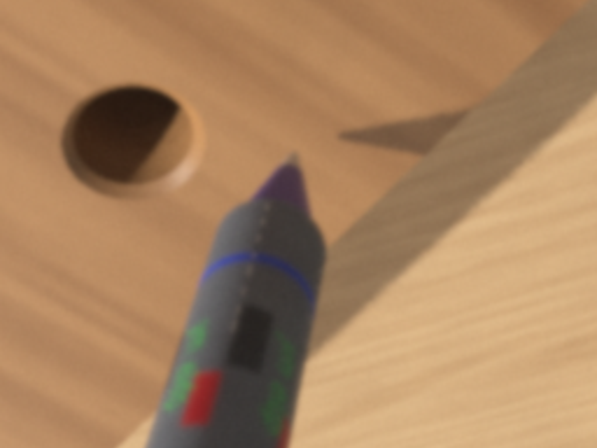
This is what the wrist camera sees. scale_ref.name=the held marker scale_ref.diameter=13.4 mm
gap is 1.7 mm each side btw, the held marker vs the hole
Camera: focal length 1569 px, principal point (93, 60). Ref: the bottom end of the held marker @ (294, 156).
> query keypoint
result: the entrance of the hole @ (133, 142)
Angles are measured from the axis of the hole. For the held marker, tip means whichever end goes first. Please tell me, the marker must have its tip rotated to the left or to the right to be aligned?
To the left.

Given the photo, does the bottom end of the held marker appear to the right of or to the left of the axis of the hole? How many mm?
Right, 21.5 mm

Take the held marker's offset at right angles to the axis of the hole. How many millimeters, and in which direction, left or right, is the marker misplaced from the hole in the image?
21.5 mm, right

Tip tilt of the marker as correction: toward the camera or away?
As correction, the tip should be tilted 10° toward the camera.
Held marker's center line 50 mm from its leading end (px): (239, 365)
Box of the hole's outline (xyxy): [72, 91, 194, 191]
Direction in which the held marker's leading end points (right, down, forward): [0.23, -0.39, 0.89]
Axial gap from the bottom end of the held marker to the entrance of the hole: 6.1 mm
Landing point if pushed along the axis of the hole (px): (289, 130)
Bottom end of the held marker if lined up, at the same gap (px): (134, 168)
